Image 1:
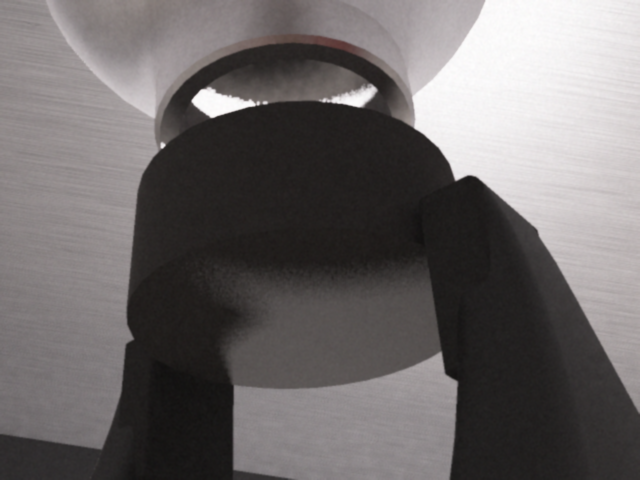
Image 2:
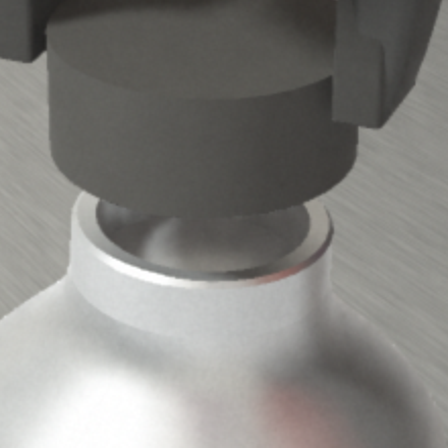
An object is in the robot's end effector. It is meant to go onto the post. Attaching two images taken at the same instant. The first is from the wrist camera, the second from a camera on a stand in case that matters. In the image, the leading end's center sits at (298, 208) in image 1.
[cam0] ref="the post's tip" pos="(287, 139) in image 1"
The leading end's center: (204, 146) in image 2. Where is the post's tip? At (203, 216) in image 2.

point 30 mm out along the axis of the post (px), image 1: (300, 292)
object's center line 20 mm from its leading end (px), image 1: (303, 320)
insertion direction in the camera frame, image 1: [-0.09, -0.82, 0.56]
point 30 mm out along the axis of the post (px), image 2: (212, 52)
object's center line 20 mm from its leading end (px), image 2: (205, 33)
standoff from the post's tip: 13.8 mm
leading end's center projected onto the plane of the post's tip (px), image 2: (199, 219)
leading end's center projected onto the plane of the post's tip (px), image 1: (292, 143)
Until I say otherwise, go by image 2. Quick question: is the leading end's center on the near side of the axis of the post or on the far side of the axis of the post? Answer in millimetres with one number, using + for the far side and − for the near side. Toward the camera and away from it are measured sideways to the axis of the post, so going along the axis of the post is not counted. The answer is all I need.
-1.2
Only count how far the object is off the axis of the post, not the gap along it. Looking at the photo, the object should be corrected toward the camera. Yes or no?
No
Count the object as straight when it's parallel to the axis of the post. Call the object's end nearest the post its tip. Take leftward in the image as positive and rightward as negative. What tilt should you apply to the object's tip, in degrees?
2°
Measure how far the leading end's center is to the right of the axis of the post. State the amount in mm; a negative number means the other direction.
-0.5
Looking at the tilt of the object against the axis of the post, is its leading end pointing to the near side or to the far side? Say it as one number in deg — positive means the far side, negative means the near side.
-1
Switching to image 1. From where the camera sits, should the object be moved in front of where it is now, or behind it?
in front
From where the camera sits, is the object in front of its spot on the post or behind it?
behind
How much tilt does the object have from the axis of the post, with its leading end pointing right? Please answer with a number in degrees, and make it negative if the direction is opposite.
+2
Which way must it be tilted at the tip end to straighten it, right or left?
left
